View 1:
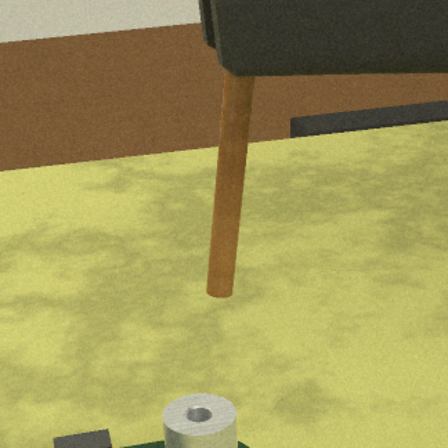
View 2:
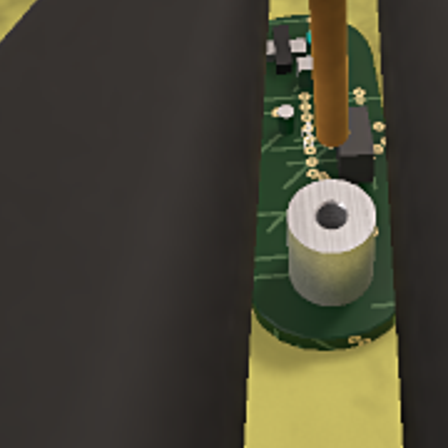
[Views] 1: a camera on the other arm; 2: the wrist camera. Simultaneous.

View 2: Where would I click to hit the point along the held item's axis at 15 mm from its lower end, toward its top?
(330, 65)

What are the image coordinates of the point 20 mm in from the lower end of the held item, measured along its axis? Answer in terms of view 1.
(230, 178)

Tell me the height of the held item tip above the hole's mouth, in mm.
24

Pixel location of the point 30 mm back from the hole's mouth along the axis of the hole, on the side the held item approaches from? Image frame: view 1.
(189, 262)

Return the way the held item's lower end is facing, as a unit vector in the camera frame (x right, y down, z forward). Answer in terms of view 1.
[-0.05, 0.87, 0.49]

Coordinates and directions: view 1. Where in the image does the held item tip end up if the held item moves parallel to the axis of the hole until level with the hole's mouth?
(225, 410)

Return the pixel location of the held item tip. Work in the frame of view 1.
(219, 292)

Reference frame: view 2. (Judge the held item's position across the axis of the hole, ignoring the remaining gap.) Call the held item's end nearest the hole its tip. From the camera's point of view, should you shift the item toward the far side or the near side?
The far side

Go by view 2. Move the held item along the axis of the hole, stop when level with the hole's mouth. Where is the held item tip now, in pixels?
(331, 241)

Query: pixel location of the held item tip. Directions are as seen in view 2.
(332, 133)

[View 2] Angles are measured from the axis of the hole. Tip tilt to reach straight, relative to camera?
7° toward the camera.

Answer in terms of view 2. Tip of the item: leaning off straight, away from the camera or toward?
Away

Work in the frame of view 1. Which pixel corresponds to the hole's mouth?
(199, 413)

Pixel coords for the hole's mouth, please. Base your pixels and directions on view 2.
(331, 215)

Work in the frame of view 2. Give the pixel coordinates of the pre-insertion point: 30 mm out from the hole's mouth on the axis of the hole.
(332, 76)
